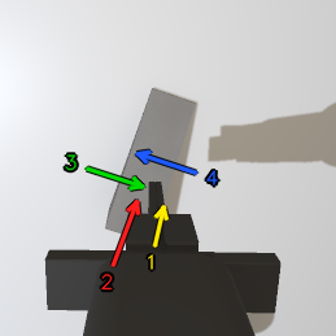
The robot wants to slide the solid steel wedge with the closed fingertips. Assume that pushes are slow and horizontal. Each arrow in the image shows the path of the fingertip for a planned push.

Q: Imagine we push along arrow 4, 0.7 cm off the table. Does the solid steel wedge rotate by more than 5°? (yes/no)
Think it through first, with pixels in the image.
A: The push goes from (195, 172) to (138, 153).
In the image, it goes mostly left.
The center of mass is at (144, 178).
The push's line passes above the center of mass.
Pushing left, above the center of mass, turns it counterclockwise.
Answer: yes
